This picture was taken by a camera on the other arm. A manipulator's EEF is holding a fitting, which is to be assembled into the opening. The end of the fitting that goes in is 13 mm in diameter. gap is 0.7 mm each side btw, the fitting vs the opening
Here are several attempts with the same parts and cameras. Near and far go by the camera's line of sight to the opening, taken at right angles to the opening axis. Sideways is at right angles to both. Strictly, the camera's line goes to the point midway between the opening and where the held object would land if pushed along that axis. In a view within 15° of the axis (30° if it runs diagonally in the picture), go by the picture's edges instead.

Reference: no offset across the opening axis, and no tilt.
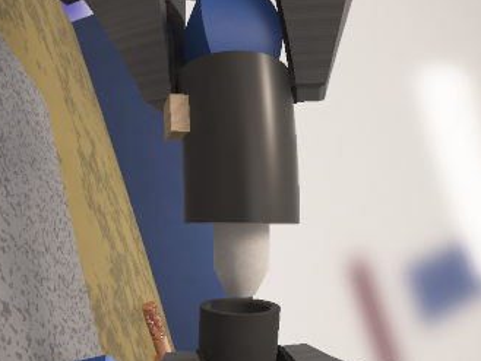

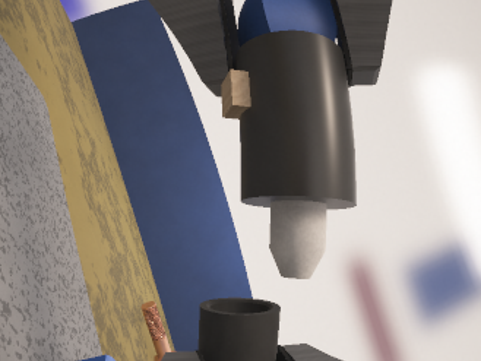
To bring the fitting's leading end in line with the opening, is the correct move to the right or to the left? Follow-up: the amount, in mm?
Left, 12.6 mm

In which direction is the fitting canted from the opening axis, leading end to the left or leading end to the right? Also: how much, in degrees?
Left, 1.9 deg

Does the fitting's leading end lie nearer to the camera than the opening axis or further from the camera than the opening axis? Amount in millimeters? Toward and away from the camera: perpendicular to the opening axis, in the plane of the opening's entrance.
Nearer, 0.7 mm

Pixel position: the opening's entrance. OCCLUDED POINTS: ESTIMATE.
(240, 305)

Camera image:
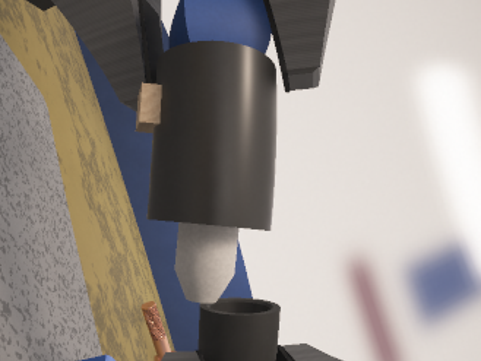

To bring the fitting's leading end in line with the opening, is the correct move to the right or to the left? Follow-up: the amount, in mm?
Right, 8.9 mm

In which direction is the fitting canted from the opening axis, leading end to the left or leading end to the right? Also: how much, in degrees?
Left, 5.3 deg

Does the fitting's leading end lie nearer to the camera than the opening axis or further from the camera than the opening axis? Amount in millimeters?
Nearer, 5.3 mm

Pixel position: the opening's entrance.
(240, 305)

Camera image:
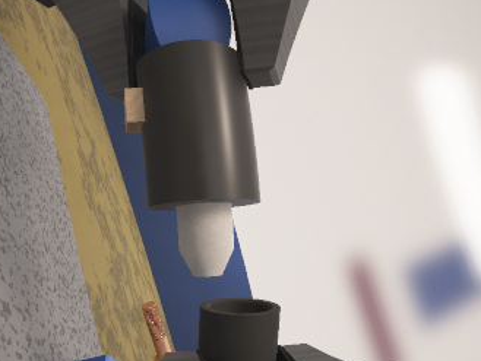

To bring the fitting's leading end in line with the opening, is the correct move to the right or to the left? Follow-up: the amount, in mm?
Right, 7.8 mm

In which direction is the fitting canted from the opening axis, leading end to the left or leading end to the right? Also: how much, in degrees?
Right, 3.3 deg

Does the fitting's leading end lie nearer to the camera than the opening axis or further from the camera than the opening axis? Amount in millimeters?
Further, 1.1 mm

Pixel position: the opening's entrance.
(240, 305)
